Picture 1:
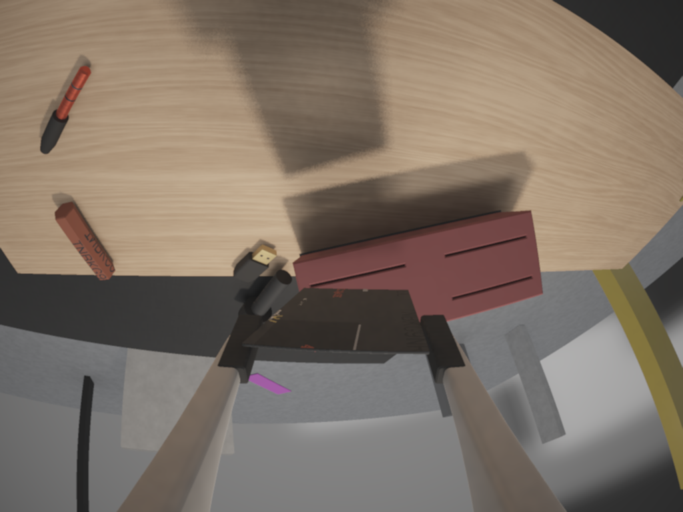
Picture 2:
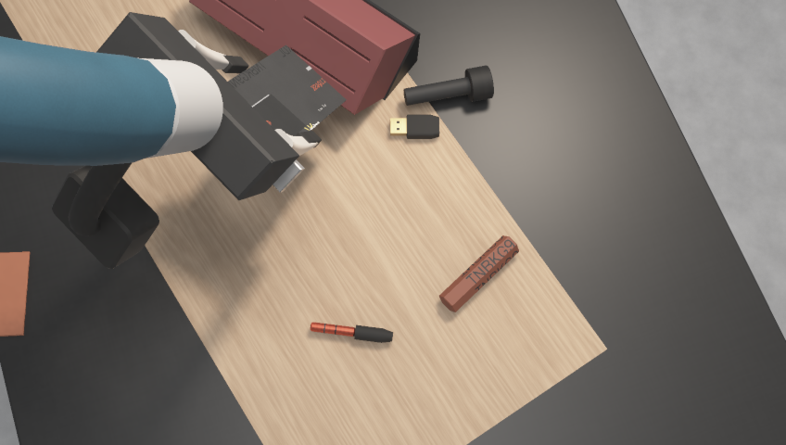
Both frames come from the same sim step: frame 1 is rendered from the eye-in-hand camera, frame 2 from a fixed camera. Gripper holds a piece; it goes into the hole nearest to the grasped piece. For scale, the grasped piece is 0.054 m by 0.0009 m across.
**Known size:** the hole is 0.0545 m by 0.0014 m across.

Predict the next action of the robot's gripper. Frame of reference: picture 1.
Tilt the piece's back end 6 deg right, pivoting on its tip. Turn it 13 deg counterclockwise, as seen from its back end. Shift the piece 1.9 mm right and 4.9 mm up in the image. Then push it straight in.
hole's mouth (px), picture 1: (357, 275)
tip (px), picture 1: (355, 289)
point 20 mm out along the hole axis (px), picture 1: (359, 281)
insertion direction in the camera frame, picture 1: [0.00, -0.08, 1.00]
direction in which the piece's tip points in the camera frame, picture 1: [0.11, -0.11, 0.99]
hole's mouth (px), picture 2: (322, 70)
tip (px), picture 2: (316, 72)
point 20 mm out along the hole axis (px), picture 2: (307, 77)
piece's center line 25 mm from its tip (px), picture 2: (300, 84)
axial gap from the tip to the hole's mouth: 16.4 mm
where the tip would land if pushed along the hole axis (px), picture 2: (327, 67)
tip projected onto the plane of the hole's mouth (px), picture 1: (354, 284)
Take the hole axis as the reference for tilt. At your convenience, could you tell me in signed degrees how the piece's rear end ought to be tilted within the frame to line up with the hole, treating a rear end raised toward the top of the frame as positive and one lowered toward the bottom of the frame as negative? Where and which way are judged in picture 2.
+5°
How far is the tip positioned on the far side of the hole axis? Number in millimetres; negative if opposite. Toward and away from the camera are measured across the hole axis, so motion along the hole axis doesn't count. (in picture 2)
-5.3
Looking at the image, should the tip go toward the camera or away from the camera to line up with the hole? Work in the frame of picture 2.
away
